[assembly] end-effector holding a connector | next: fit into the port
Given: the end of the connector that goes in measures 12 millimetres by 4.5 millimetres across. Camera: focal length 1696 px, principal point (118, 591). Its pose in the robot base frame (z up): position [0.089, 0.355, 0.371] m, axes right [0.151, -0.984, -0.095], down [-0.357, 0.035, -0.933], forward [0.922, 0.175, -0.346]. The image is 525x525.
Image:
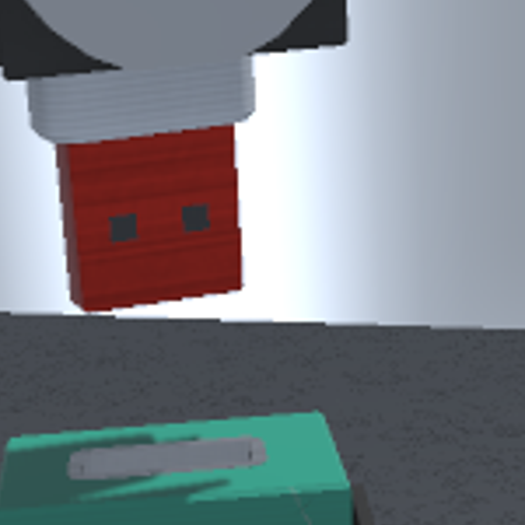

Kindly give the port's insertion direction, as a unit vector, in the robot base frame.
[0.04, 0.01, -1.00]
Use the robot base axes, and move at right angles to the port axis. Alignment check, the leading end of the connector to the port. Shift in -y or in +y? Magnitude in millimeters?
0 mm
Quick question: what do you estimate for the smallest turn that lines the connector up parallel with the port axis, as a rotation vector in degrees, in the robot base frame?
[0, 0, 0]
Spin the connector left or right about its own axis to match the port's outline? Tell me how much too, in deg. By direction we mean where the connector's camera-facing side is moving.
15° left
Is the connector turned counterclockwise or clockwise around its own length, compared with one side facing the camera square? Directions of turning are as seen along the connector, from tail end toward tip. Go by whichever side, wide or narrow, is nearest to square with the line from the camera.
Counterclockwise
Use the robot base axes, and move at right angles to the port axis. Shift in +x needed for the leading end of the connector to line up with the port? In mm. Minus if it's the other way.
-2
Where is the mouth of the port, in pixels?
(166, 458)
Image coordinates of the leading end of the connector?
(157, 297)
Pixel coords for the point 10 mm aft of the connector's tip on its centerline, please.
(145, 156)
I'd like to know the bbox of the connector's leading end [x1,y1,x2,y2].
[69, 279, 245, 315]
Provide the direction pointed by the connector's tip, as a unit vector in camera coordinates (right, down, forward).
[0.09, 0.92, 0.39]
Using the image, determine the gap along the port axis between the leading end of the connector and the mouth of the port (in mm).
12
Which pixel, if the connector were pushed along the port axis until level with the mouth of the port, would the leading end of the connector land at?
(169, 450)
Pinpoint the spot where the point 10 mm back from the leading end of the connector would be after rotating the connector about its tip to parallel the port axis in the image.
(145, 156)
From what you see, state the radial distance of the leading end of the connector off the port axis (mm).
2
